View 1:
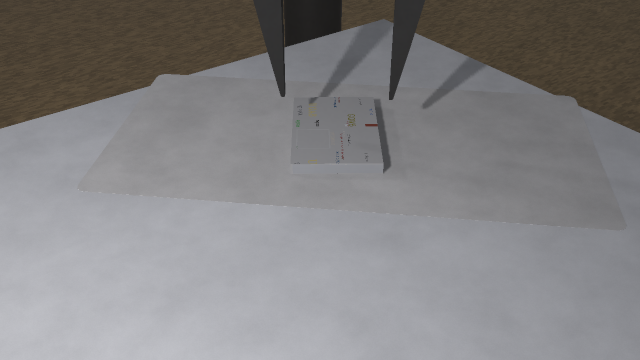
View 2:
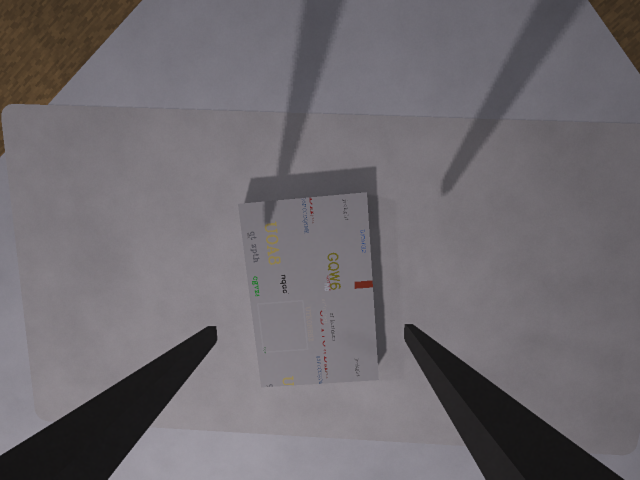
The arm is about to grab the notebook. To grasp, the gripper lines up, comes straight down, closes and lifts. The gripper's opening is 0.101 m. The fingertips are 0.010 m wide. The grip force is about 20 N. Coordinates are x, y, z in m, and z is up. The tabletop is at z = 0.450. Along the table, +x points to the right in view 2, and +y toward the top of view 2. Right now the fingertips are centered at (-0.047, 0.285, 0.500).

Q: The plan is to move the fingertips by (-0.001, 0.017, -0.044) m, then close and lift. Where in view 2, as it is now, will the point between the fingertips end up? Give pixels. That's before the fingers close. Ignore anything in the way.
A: (311, 277)

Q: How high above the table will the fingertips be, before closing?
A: 0.006 m

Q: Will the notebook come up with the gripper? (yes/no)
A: yes
